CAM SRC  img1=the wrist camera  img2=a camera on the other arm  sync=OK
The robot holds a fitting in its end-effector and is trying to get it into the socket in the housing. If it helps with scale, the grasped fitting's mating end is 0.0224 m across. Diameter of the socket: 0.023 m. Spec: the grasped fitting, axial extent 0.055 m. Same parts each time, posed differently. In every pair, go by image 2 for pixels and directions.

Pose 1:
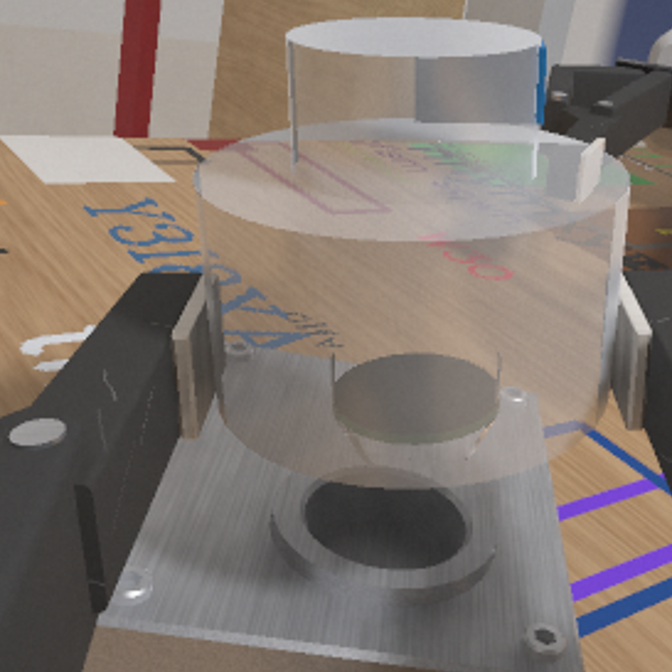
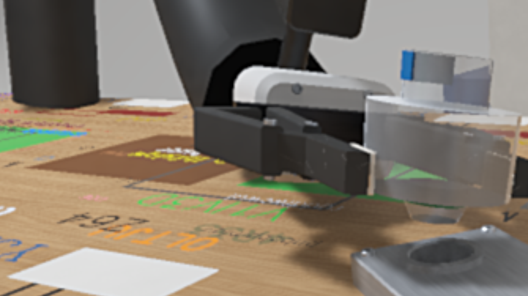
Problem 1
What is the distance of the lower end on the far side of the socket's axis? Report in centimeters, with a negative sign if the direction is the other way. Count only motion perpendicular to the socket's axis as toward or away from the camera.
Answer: -0.06
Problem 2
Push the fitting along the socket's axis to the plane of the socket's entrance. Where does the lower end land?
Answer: (436, 252)

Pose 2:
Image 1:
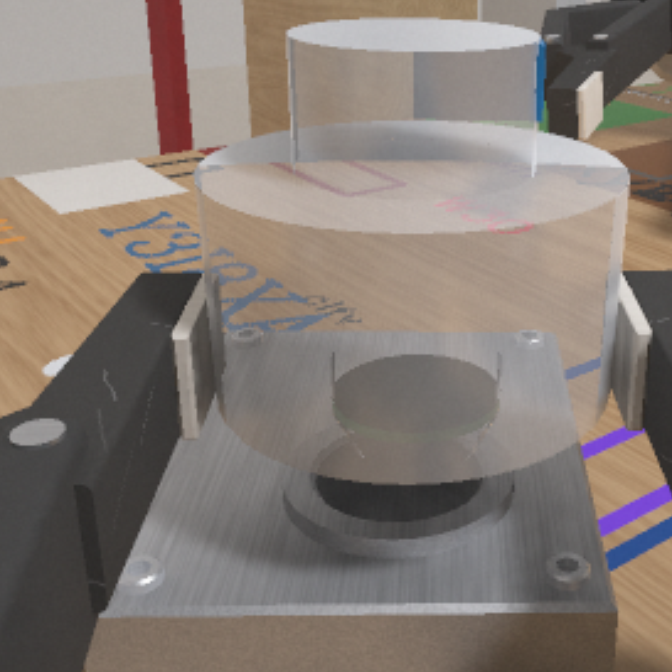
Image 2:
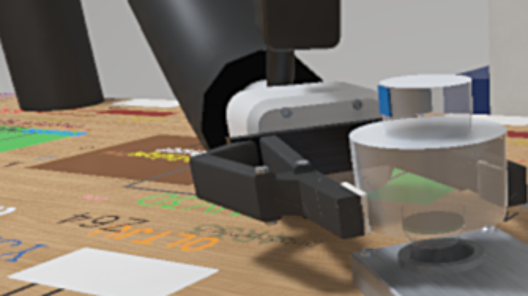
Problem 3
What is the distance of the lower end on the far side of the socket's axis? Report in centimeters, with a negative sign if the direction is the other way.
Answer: -0.09
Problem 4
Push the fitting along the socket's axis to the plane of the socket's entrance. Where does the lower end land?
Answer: (435, 252)
